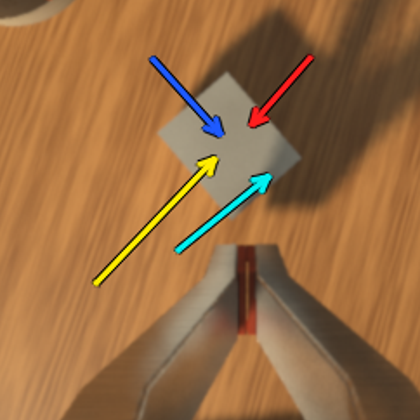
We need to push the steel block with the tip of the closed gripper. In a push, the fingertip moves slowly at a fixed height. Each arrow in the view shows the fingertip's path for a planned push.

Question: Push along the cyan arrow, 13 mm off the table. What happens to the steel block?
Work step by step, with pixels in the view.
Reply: The push goes from [178, 250] to [268, 176].
In the view, it goes mostly right.
The center of mass is at [230, 143].
The push's line passes below the center of mass.
Pushing right, below the center of mass, turns it counterclockwise.
Answer: It slides, and turns counterclockwise by about 50° (seen from above).
